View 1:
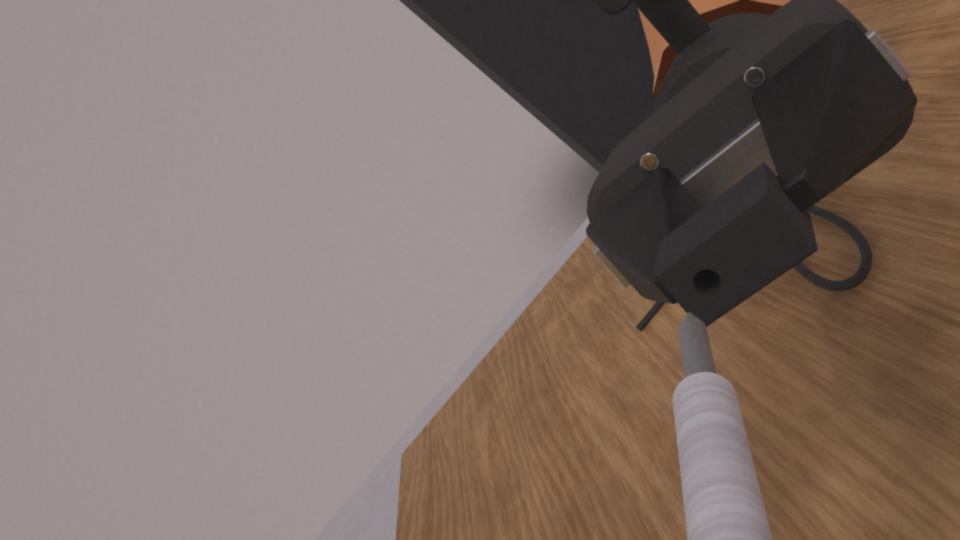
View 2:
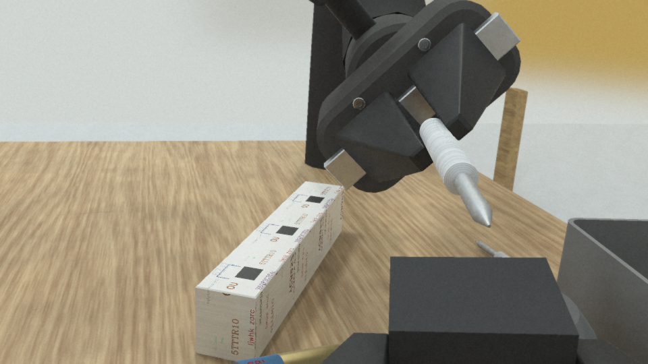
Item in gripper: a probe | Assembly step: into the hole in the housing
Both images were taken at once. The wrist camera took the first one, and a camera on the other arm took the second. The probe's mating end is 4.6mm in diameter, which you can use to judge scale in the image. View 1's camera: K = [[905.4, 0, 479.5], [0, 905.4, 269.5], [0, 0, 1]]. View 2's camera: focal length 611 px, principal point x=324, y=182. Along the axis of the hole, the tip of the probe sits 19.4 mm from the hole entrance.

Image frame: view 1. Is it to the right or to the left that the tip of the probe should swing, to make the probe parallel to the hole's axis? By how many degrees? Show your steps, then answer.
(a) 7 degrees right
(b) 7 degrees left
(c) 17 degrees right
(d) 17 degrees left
Tip at x=689, y=314
50 mm back along its center line: x=719, y=481
If it were straight, that would be at x=667, y=478
The difference has a component of 51.6 px to the right
At about 8.63 px/mm, that's 51.6 / 8.63 = 6.0 mm
Its tail end leans asin(6.0 / 50) = 7° that way, so its tip points to the left
Answer: a

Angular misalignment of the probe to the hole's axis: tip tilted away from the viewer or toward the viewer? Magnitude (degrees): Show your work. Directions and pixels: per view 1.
If it were straight, the probe would be seen about 24° from end-on
It's seen about 24° from end-on
Its tail end leans 24 - 24 = 0°
Answer: 0 degrees

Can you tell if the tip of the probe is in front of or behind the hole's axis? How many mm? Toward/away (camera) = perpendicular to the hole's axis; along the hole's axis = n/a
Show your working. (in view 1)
View 1: tip at x=689, y=314, hole at x=706, y=282
View 2: tip at x=489, y=226, hole at x=499, y=290
Let g be the gap along the axis, d the offset away from view 1's camera, and s the offset to the right in view 1
s ≈ -2.3 mm
In view 1 it looks 5.7 mm out along the axis: 0.37 g + 0.93 d + 0.02 s = 5.7
In view 2 it looks 13.0 mm out along the axis: 0.57 g - 0.72 d - 0.41 s = 13.0
Solving: g = 19.3 mm, d = -1.5 mm
Answer: 1.5 mm in front
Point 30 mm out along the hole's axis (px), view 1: x=700, y=350
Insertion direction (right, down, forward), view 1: [0.26, -0.35, 0.90]
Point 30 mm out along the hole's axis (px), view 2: x=479, y=214
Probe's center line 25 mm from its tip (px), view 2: x=465, y=185
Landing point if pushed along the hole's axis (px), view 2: x=504, y=277
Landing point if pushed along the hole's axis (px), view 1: x=694, y=273

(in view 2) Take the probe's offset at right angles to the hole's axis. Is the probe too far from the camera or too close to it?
Too close to the camera, by 2.4 mm.

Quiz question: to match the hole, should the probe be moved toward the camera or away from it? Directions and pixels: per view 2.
Away from it
